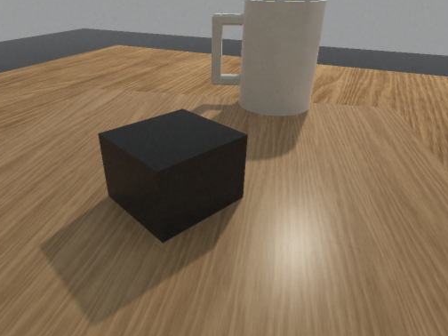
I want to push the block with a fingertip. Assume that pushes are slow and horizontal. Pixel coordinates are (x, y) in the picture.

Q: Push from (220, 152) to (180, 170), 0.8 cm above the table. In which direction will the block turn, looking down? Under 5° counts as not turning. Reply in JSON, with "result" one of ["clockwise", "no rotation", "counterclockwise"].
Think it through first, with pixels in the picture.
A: In the picture, it goes mostly left.
The center of mass is at (174, 167). Projected to the push's height, it's at (174, 184).
The push's line passes above the center of mass.
Pushing left, above the center of mass, turns it counterclockwise.
Answer: {"result": "counterclockwise"}
